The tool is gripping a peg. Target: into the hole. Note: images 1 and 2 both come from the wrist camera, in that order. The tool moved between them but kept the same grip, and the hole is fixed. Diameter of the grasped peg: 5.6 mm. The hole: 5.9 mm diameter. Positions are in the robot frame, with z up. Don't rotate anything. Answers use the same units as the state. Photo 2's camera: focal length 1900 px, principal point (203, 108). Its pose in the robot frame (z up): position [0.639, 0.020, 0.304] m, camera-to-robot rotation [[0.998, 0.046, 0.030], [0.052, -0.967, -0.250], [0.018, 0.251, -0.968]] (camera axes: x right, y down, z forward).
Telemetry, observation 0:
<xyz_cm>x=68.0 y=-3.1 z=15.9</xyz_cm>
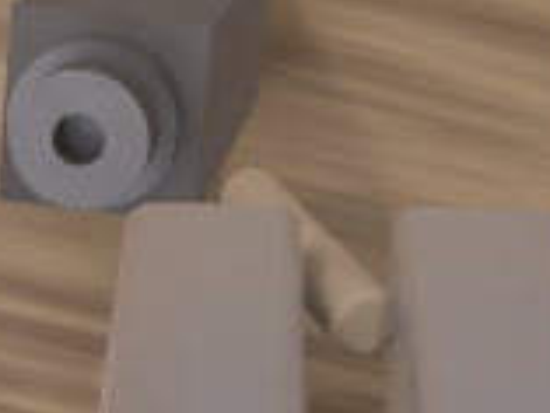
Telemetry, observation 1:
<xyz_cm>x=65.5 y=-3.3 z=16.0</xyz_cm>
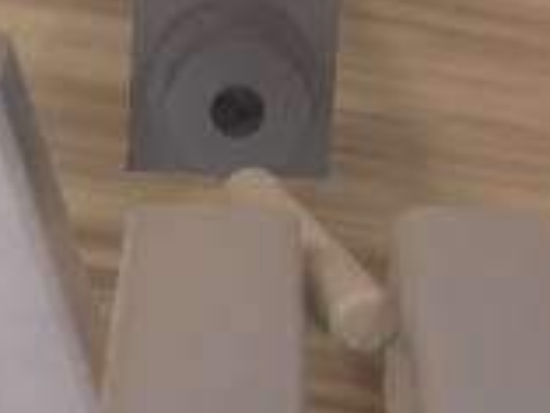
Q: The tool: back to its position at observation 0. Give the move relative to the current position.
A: x=2.5 y=0.2 z=-0.1
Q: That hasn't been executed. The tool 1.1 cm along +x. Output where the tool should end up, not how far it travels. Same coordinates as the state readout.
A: x=66.6 y=-3.3 z=16.0
